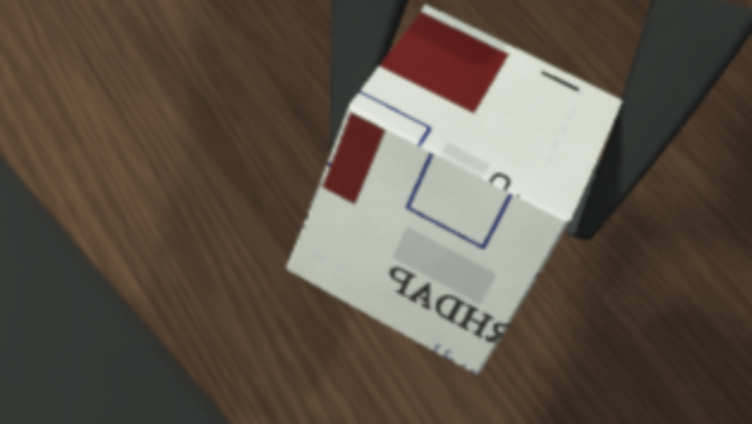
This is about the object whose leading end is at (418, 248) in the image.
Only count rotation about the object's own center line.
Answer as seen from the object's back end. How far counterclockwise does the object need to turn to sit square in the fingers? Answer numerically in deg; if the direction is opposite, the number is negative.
-13.0
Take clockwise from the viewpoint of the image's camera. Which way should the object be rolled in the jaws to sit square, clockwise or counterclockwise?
Counterclockwise
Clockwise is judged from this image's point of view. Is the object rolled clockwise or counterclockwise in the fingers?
Clockwise
